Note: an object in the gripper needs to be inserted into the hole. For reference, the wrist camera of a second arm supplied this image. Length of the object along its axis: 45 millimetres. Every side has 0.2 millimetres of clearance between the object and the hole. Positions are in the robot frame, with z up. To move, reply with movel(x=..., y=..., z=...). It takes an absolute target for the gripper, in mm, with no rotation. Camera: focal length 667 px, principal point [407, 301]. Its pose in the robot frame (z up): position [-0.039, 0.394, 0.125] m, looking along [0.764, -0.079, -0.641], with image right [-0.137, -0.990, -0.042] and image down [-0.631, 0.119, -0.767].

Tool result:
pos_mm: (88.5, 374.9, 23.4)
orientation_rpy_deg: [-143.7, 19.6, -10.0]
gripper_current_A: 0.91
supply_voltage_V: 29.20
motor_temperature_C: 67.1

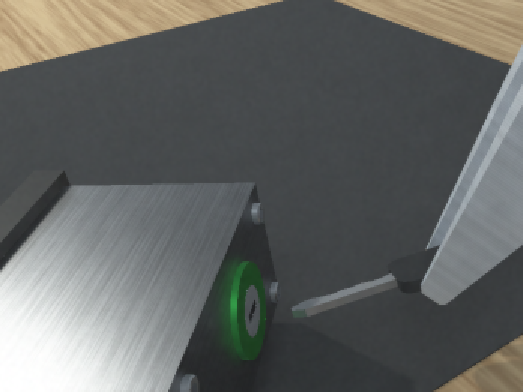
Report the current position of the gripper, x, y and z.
(88.5, 374.9, 23.4)
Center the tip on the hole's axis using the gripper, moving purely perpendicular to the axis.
movel(x=87.8, y=375.0, z=24.8)
